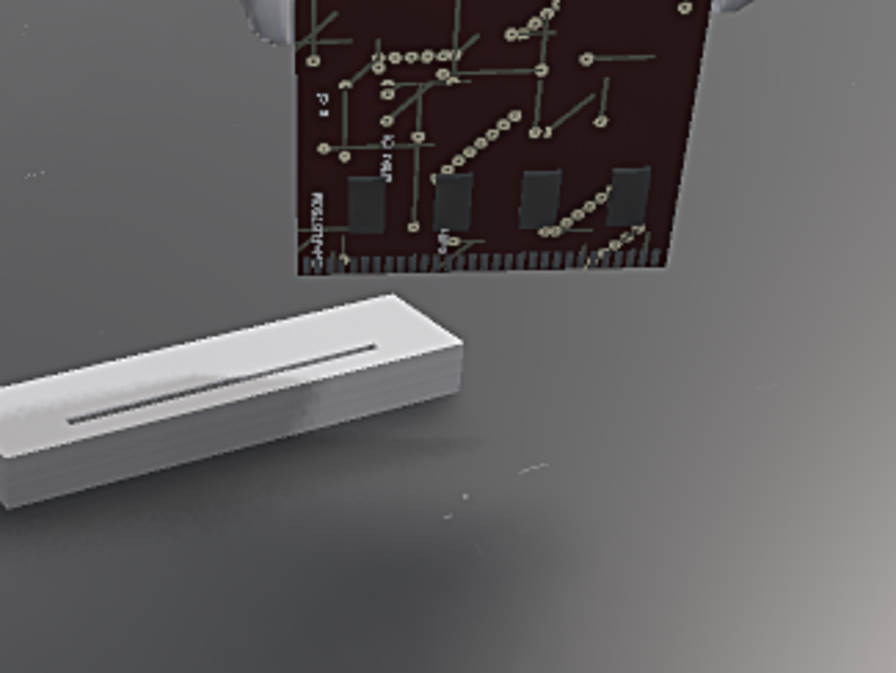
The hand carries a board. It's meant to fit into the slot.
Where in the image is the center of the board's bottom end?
(478, 269)
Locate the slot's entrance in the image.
(225, 382)
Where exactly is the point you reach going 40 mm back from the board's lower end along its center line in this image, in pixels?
(495, 69)
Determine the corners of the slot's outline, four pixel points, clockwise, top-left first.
(68, 418), (368, 344), (374, 348), (73, 423)
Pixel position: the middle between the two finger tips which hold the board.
(500, 25)
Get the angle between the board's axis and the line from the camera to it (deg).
49.8 degrees
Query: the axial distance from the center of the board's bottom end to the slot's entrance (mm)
19.9 mm
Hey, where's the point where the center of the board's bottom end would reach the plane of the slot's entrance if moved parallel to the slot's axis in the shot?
(467, 373)
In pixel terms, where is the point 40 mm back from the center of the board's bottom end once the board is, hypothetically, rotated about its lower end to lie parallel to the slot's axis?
(503, 36)
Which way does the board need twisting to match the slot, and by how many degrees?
Counterclockwise, 31.1°
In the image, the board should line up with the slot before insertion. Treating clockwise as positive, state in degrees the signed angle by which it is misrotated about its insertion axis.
+31.1°
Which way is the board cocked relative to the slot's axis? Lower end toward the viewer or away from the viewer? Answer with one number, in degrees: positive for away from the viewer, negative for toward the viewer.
16.2
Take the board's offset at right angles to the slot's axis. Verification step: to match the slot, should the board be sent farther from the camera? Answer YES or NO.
NO
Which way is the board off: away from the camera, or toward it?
away
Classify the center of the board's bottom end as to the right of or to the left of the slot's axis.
Right
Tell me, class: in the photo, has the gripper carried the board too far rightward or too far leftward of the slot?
It has carried it too far rightward.
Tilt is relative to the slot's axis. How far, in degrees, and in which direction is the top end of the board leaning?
2.1° to the left
